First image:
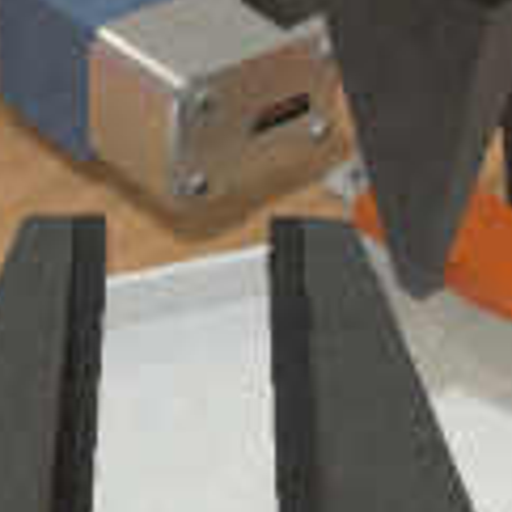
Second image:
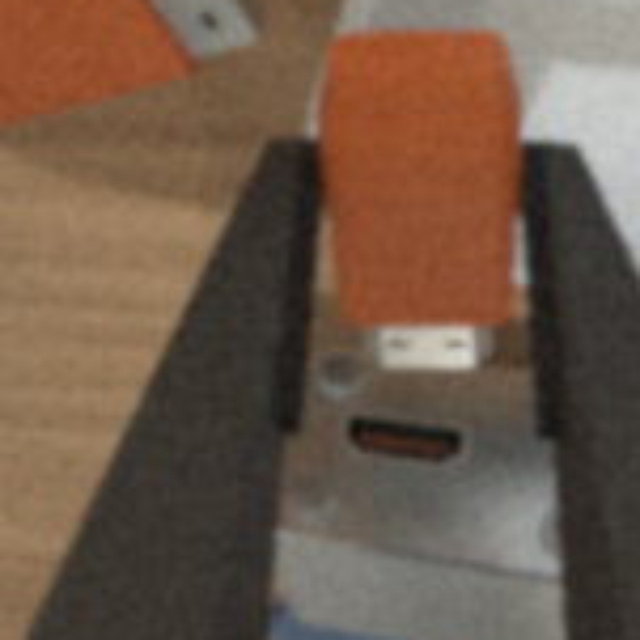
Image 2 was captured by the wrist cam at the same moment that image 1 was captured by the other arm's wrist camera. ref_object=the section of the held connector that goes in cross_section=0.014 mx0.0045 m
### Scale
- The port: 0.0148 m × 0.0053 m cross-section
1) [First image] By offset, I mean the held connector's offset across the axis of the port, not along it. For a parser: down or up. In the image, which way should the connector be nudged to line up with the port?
up
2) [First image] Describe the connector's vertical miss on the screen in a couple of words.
Too far down
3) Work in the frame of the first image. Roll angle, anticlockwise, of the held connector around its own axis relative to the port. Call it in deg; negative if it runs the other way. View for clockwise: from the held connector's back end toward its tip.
8
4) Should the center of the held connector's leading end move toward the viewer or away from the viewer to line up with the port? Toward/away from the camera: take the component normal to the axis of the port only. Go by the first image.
away
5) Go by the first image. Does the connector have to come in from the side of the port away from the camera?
No
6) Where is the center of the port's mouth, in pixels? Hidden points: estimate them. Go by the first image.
(282, 112)
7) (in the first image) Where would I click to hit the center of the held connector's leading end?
(350, 166)
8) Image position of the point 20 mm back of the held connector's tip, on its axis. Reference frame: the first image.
(437, 220)
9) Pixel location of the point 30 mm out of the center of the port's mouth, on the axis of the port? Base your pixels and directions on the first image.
(400, 187)
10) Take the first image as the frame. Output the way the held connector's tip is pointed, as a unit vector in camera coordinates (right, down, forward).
[-0.64, -0.48, 0.60]
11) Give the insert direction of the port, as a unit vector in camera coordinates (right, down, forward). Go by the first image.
[-0.62, -0.48, 0.63]
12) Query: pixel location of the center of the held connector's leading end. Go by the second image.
(428, 350)
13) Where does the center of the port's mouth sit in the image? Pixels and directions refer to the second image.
(403, 440)
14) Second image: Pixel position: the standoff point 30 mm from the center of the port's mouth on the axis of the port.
(401, 291)
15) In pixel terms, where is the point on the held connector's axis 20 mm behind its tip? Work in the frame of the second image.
(423, 230)
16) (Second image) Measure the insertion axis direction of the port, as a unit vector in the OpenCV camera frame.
[0.03, 0.71, 0.71]
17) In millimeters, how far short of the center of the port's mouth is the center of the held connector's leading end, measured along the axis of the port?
21 mm
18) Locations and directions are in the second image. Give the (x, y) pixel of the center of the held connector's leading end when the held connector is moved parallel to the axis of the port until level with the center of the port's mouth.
(427, 448)
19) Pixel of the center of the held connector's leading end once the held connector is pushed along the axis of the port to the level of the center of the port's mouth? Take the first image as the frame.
(270, 114)
